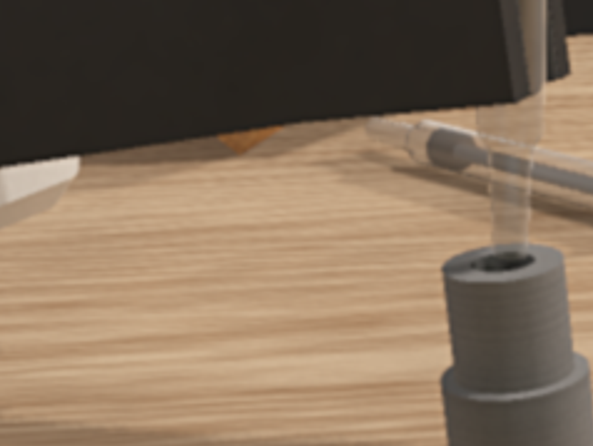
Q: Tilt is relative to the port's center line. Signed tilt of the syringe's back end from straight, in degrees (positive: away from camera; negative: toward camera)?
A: -7°
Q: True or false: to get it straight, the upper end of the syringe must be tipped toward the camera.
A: False
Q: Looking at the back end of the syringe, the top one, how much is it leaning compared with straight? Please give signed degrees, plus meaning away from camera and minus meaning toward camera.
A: -7°
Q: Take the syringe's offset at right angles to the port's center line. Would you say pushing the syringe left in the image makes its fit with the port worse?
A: No
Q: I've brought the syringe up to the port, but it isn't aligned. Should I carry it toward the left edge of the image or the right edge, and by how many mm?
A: The left edge, 1 mm
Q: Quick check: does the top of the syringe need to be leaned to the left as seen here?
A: Yes.
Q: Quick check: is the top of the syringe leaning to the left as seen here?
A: No.
